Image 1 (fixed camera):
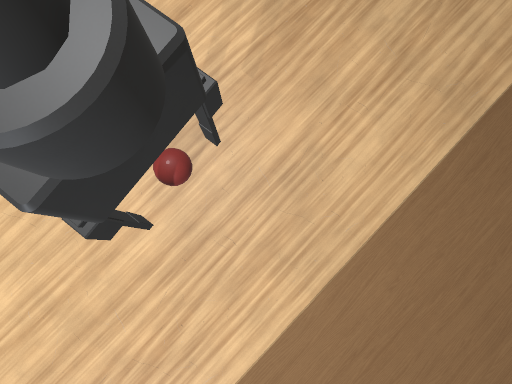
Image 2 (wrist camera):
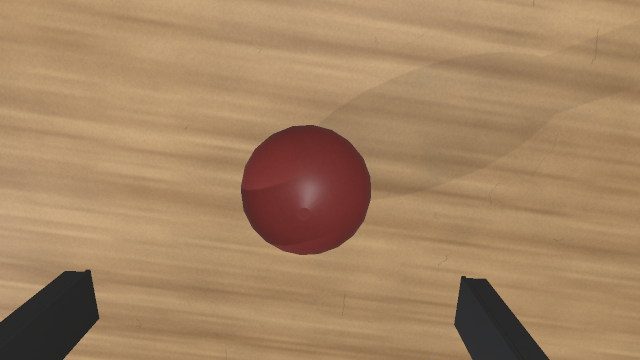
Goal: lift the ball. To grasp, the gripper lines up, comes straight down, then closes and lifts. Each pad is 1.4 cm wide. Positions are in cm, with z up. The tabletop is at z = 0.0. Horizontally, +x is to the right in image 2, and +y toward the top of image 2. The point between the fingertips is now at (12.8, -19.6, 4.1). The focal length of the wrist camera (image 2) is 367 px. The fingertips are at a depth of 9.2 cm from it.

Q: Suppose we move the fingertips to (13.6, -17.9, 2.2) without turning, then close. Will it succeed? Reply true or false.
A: true
